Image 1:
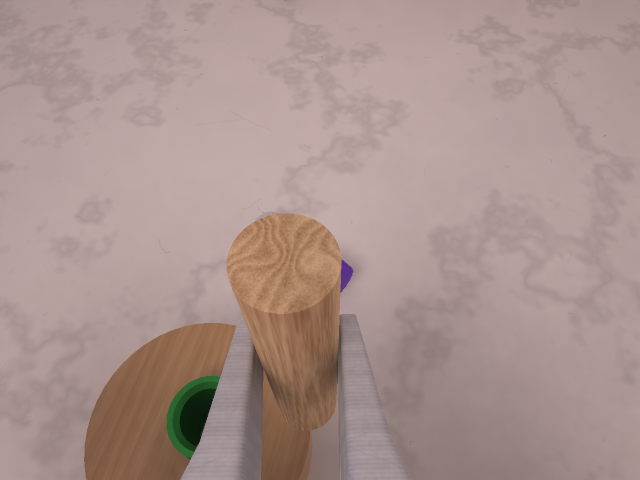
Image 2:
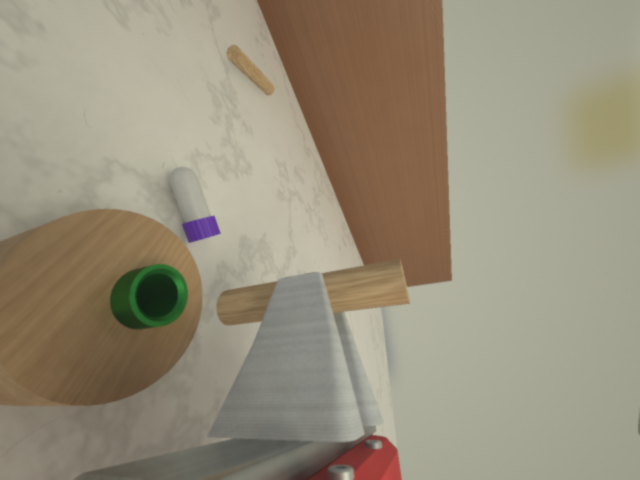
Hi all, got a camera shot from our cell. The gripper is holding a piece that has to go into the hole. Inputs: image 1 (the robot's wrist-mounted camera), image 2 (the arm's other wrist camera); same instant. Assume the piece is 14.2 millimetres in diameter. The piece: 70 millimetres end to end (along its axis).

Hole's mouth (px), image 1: (207, 416)
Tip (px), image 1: (307, 399)
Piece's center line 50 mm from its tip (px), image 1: (294, 321)
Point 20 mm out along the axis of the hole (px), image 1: (189, 395)
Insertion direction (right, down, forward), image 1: [0.00, 0.53, 0.85]
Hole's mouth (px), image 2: (162, 294)
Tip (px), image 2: (229, 307)
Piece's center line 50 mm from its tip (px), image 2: (346, 289)
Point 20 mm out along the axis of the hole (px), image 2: (210, 285)
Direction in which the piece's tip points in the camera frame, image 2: [-0.92, 0.21, 0.32]
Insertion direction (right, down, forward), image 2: [-0.93, 0.21, 0.31]
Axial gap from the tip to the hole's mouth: 6.2 mm
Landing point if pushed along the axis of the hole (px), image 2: (217, 309)
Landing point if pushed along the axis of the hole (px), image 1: (308, 406)
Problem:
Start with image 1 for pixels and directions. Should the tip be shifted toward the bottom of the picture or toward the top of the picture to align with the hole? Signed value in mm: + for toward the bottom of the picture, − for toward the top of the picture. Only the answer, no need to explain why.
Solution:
2.4
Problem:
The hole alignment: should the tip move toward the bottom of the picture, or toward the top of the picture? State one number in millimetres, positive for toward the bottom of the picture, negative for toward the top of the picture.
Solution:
2.4
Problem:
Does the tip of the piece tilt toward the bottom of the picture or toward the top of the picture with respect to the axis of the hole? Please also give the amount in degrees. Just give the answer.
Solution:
Up, 0.5°
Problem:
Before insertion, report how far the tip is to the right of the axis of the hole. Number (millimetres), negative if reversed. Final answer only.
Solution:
25.3
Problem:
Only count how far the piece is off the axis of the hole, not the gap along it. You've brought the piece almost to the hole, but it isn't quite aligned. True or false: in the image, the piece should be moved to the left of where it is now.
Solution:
True
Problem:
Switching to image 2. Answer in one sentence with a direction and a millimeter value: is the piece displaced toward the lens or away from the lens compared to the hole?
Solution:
It is displaced 23.9 mm away from the lens.
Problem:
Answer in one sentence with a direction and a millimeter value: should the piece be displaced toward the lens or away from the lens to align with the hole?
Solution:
It should be displaced 23.9 mm toward the lens.
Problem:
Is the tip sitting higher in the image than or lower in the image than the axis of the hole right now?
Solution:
Lower
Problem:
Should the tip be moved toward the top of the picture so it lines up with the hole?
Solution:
Yes
